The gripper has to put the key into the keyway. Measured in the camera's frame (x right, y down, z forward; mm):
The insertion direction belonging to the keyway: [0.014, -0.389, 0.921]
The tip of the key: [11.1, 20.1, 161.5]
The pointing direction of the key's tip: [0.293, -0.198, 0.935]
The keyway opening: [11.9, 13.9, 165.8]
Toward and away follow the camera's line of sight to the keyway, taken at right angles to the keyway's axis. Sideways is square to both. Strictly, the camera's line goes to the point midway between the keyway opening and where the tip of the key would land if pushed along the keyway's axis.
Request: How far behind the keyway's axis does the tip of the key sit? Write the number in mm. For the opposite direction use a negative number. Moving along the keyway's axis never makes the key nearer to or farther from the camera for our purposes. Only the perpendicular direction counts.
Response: 3.9
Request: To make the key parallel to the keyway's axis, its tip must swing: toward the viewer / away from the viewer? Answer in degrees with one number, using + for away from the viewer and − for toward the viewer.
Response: -12.7
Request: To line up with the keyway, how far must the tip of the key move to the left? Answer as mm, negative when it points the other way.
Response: -1.1
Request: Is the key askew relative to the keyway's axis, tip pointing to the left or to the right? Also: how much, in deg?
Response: 14.9° right
